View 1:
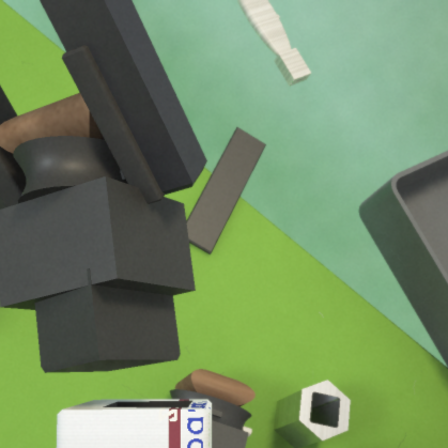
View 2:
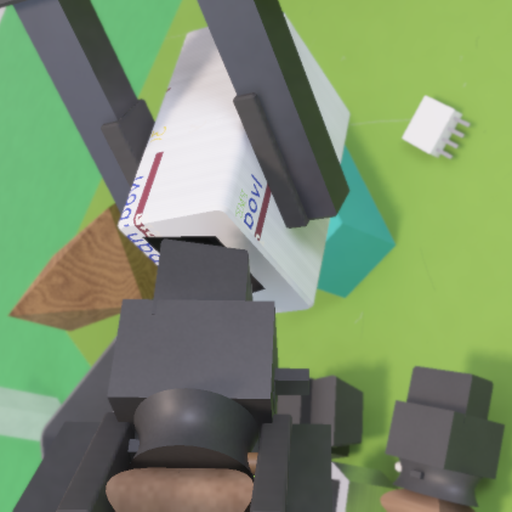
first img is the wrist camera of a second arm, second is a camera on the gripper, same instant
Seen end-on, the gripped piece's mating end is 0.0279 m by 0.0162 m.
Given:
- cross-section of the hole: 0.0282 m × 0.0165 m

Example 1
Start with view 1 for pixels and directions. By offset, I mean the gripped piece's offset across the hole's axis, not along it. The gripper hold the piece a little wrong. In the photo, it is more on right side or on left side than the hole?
Left side
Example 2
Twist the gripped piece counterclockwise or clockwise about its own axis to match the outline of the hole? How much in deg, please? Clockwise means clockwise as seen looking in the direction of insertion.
28.0 degrees counterclockwise
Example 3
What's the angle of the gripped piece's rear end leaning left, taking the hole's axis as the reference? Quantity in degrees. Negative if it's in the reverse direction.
+7.3
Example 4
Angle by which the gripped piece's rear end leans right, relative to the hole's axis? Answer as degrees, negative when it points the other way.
-7.3
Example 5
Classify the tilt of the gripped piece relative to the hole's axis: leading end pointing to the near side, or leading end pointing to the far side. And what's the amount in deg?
5.0 degrees to the near side
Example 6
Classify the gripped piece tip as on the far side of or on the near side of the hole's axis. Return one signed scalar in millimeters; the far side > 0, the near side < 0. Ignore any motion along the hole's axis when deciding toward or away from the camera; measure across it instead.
-6
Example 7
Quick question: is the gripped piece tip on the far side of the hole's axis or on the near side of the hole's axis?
Near side
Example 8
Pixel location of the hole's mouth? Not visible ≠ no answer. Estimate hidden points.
(150, 404)
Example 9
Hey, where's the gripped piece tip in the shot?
(109, 366)
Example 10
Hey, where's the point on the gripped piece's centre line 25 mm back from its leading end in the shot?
(95, 243)
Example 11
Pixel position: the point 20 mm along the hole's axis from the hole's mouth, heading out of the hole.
(151, 306)
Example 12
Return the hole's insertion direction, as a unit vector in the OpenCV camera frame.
[0.00, 0.99, -0.11]
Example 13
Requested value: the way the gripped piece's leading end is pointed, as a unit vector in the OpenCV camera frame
[0.14, 0.97, -0.17]
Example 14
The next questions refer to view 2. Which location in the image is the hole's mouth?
(209, 268)
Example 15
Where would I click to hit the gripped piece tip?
(211, 276)
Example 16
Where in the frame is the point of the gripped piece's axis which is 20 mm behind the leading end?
(202, 366)
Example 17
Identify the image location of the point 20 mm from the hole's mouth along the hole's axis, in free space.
(186, 350)
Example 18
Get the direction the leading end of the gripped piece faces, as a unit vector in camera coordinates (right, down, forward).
[0.01, -0.81, 0.58]
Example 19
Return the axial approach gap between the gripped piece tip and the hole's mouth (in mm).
8
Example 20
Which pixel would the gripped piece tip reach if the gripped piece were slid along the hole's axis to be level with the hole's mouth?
(220, 244)
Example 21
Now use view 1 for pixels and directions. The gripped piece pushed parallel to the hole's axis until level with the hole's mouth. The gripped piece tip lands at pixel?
(108, 406)
